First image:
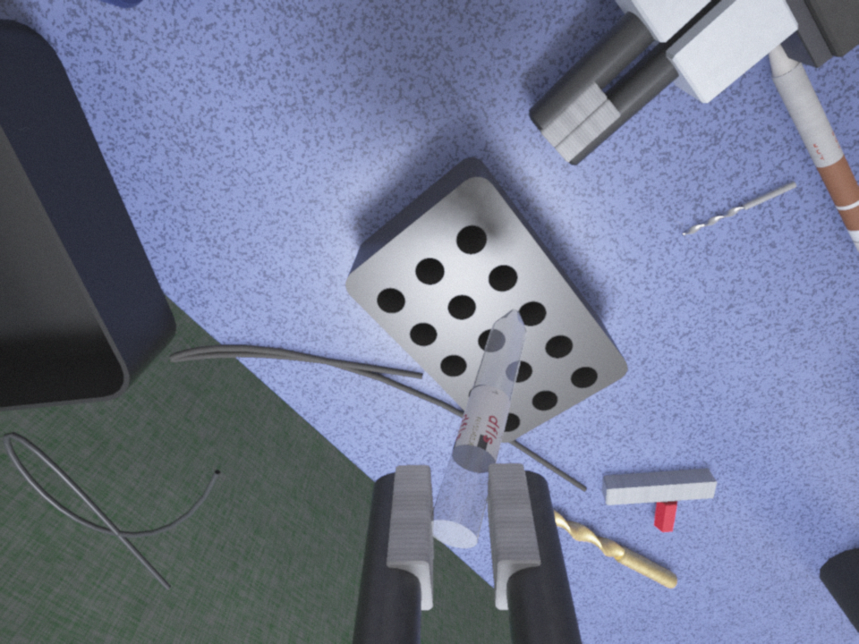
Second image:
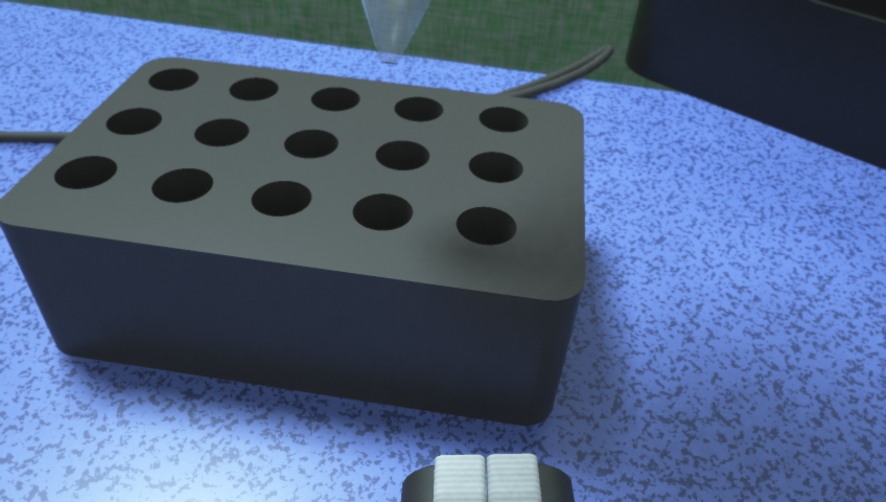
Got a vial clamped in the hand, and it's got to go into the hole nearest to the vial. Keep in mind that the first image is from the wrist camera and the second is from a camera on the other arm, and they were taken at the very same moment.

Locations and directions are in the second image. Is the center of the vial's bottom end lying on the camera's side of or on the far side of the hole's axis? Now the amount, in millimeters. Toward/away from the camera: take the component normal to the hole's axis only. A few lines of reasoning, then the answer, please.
The second image: leading end at (388, 62), hole at (382, 211)
The first image: leading end at (514, 312), hole at (502, 278)
Let g be the gap along the axis, d the offset away from the second image's camera, and s the offset to the right in the second image
s ≈ 1.3 mm
In the second image it looks 27.3 mm out along the axis: 0.79 g + 0.61 d = 27.3
In the first image it looks 0.8 mm across the axis (right is positive): -0.83 d - 0.55 s = 0.8
Solving: g = 36.0 mm, d = -1.8 mm
Answer: camera's side, 1.8 mm

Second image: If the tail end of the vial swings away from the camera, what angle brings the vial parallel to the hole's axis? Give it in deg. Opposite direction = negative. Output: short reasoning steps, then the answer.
If it were straight, the vial would be seen about 64° from end-on
It's seen about 83° from end-on
Its tail end leans 83 - 64 = 19° away from the camera, so its leading end points towards the camera
Answer: -19

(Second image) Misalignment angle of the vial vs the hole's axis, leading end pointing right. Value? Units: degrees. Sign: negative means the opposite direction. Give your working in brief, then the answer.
Leading end at (388, 62)
10 mm back along its center line: (394, 5)
If it were straight, that would be at (388, 9)
The difference has a component of 5.5 px right
At about 5.68 px/mm, that's 5.5 / 5.68 = 1.0 mm
Its tail end leans asin(1.0 / 10) = 6° that way, so its leading end points left
Answer: -6

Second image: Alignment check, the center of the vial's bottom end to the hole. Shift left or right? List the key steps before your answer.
Leading end at (388, 62), hole at (382, 211)
Gap along the axis ≈ 36.0 mm
Pushed straight in, it lands at (388, 216)
Its miss has a component of 5.8 px right
Scale that way ≈ 4.59 px/mm
Offset = 5.8 / 4.59 = 1.3 mm
Answer: left
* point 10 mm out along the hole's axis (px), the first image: (505, 288)
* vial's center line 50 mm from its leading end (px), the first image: (486, 413)
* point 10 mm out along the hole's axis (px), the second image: (382, 173)
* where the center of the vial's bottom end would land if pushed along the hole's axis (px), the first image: (503, 273)

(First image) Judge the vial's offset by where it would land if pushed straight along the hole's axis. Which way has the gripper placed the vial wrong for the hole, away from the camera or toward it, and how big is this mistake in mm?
Toward the camera, 2.0 mm.

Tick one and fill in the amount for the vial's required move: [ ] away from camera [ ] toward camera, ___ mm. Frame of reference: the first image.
Away from camera, 2.0 mm
